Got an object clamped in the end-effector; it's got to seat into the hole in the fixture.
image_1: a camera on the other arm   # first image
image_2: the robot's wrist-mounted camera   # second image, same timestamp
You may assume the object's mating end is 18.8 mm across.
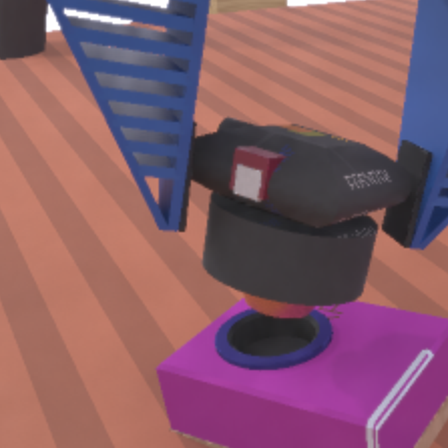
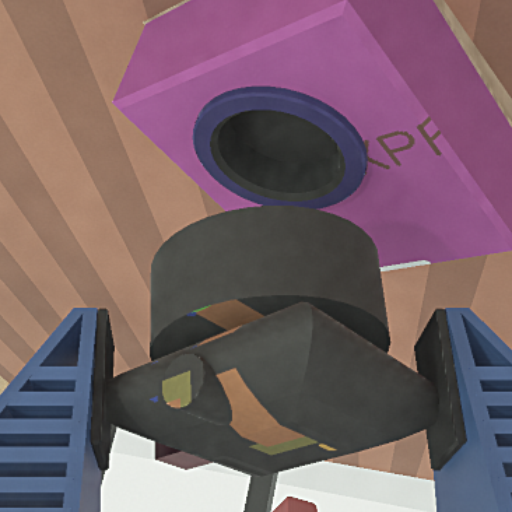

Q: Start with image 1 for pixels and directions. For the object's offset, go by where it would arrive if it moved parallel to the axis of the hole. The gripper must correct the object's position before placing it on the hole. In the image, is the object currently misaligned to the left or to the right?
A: To the right
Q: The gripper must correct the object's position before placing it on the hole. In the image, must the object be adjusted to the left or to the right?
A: To the left
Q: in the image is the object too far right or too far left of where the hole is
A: too far right
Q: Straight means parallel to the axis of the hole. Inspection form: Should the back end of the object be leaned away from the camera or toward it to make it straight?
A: The back end should be leaned 6° toward the camera.
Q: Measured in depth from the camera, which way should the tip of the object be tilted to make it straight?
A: Away from the camera
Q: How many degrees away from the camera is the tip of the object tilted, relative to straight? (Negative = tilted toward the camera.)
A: -6°
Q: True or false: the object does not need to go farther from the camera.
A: False
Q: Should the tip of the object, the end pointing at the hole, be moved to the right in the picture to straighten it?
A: Yes
